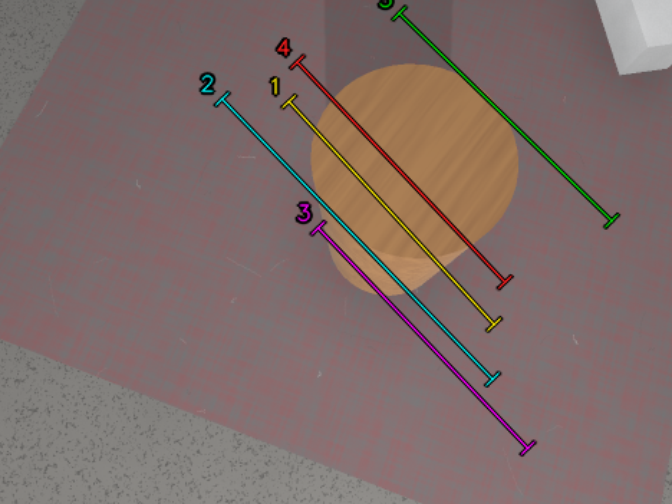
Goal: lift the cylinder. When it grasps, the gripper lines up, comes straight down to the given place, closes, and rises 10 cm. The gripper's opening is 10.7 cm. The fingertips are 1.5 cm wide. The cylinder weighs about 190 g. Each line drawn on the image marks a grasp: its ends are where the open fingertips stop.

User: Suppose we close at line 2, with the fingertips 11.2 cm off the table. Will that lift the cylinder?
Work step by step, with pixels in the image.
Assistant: Open fingertips: (222, 99) and (492, 379)
Way in: clear.
Between the pads: nothing. They close 0.6 cm short of it.
Answer: No.
